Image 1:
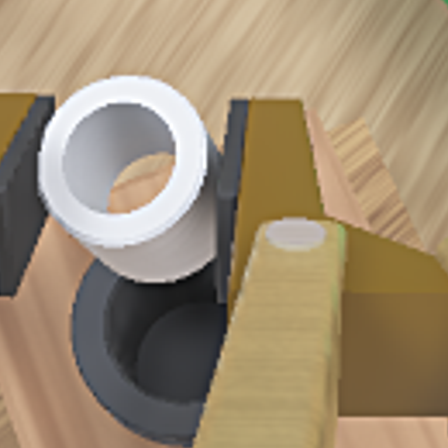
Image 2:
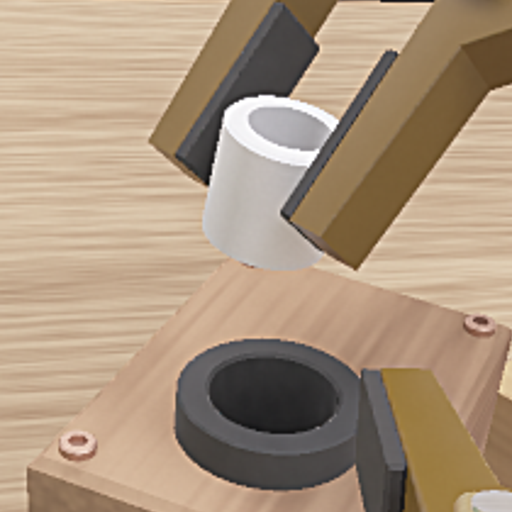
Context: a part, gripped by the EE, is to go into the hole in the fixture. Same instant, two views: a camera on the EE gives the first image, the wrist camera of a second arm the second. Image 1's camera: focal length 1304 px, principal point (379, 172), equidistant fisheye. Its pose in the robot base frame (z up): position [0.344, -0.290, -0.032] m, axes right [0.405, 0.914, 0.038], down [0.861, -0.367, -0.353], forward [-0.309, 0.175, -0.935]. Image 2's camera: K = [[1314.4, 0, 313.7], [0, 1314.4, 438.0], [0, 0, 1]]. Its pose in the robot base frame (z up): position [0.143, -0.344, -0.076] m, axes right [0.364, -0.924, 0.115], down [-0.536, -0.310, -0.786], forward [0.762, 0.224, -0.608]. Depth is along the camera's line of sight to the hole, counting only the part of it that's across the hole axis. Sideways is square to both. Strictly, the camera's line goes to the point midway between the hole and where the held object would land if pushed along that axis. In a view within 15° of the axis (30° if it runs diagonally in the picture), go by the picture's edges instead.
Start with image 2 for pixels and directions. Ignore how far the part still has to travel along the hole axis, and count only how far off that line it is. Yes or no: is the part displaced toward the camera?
Yes
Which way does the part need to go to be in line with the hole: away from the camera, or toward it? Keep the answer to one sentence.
It needs to go away from the camera.
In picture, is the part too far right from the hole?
No
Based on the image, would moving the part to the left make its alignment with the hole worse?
Yes
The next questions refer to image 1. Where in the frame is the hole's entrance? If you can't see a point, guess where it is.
(184, 323)
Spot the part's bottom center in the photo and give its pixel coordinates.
(158, 204)
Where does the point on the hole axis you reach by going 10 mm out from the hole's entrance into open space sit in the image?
(175, 303)
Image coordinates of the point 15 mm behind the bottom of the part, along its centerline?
(122, 162)
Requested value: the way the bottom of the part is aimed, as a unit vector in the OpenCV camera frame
[0.08, 0.30, 0.95]
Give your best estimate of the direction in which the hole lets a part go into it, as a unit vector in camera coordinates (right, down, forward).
[-0.04, 0.35, 0.93]
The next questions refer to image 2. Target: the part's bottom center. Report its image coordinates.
(264, 234)
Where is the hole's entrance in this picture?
(274, 391)
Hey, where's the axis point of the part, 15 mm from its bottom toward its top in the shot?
(288, 138)
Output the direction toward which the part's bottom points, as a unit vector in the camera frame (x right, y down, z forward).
[-0.23, 0.74, 0.63]
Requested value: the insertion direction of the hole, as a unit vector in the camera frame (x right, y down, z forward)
[-0.12, 0.79, 0.61]
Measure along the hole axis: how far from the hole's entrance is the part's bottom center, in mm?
29.6 mm
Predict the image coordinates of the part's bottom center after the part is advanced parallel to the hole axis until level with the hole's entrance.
(246, 404)
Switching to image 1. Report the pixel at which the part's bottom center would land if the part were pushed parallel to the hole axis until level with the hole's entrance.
(186, 279)
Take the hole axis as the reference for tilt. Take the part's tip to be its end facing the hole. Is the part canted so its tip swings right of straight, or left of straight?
Right
